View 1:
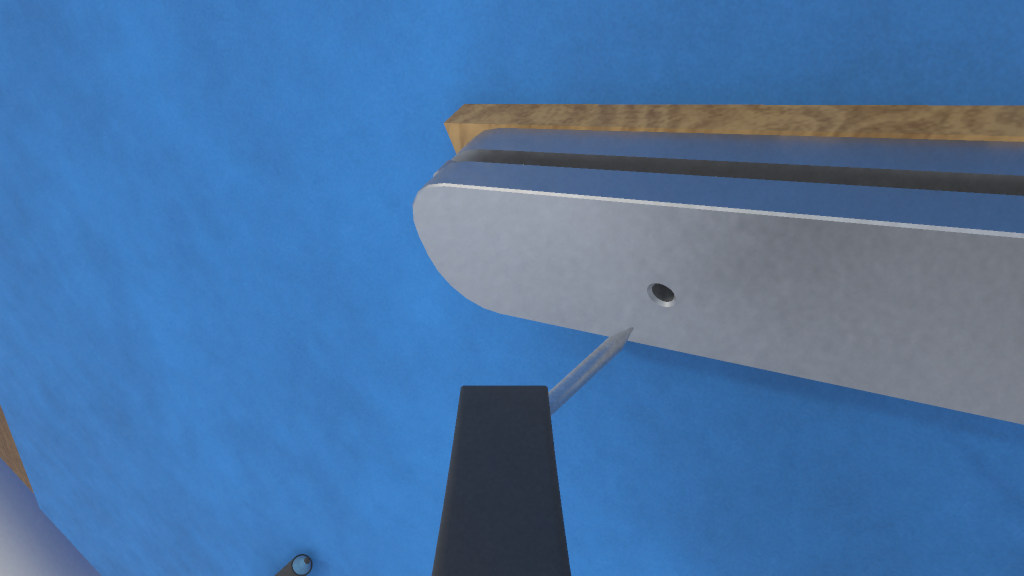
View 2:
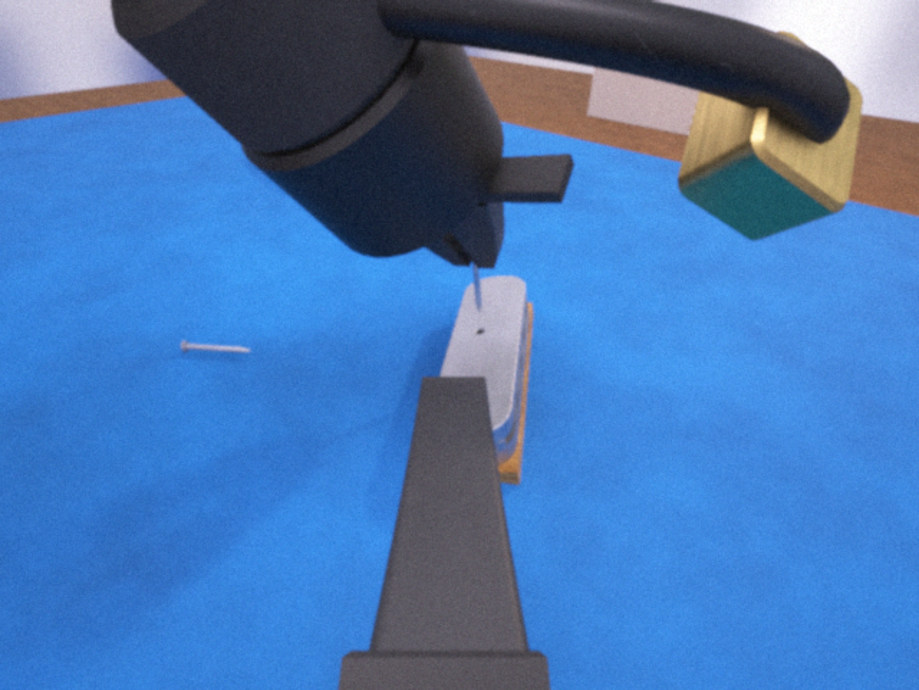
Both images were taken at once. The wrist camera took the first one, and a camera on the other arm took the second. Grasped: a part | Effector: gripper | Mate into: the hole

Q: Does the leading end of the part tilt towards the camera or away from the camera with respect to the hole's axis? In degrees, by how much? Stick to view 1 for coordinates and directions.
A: towards, 4°

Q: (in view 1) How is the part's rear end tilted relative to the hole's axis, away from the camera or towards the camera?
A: away

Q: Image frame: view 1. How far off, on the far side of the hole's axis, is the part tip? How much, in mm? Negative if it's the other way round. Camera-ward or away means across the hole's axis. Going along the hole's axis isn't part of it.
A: -1.2

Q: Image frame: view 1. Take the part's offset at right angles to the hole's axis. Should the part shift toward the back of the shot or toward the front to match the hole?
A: Toward the back
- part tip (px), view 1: [632, 327]
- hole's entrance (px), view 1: [661, 295]
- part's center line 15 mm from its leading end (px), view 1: [570, 384]
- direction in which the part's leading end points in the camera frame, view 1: [0.70, -0.56, 0.44]
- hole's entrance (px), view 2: [479, 331]
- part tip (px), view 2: [479, 313]
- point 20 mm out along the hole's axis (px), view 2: [472, 295]
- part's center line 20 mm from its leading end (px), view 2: [476, 272]
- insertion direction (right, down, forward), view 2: [0.19, 0.81, 0.56]
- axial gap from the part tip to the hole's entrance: 9.9 mm
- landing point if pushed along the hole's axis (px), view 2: [483, 330]
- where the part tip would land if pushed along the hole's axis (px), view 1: [658, 288]

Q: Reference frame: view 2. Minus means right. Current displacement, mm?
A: -1.5 mm

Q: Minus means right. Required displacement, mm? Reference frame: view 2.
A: 1.5 mm
